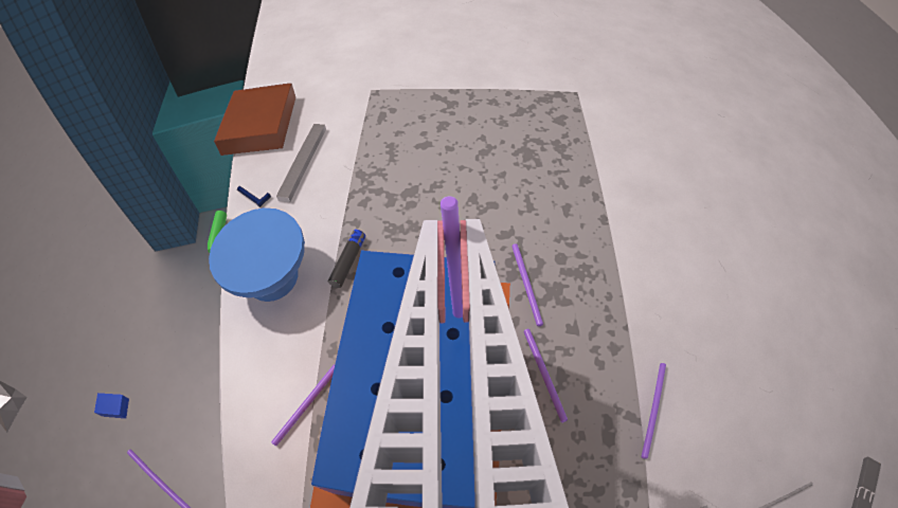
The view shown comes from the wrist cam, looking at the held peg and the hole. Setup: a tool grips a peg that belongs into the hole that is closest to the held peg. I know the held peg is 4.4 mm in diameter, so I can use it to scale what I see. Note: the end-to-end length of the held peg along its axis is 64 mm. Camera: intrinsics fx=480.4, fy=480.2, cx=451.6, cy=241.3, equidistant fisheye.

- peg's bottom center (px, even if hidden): [459, 313]
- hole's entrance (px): [453, 333]
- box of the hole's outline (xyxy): [446, 327, 459, 340]
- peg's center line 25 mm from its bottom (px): [455, 279]
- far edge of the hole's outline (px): [453, 327]
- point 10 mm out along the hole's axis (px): [452, 322]
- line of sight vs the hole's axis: 24°
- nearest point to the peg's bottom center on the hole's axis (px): [452, 317]
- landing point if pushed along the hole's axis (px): [459, 329]

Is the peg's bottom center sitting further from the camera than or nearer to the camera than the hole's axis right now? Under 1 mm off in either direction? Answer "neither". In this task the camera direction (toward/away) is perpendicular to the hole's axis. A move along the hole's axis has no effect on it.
further
